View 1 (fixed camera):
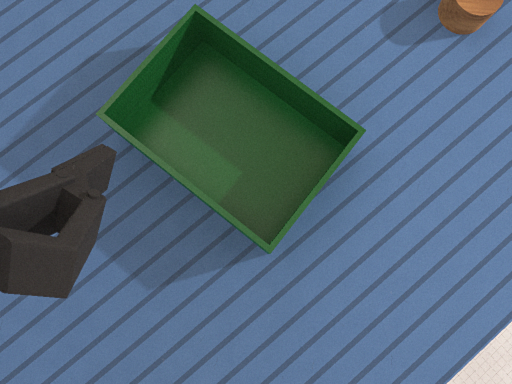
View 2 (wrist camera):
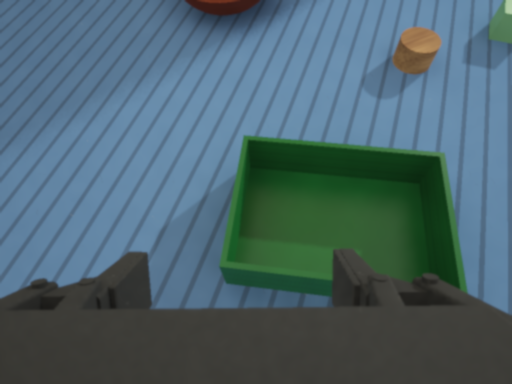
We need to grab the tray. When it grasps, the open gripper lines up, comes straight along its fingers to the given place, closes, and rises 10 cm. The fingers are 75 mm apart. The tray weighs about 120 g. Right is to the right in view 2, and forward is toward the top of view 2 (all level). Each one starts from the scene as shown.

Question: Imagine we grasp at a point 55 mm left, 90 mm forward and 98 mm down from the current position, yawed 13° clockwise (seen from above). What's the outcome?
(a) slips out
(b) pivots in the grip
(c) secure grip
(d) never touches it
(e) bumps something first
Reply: e

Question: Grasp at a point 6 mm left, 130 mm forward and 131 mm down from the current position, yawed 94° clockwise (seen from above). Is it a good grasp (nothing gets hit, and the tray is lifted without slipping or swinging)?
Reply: No

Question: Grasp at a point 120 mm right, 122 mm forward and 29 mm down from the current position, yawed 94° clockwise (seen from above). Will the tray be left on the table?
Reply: Yes.
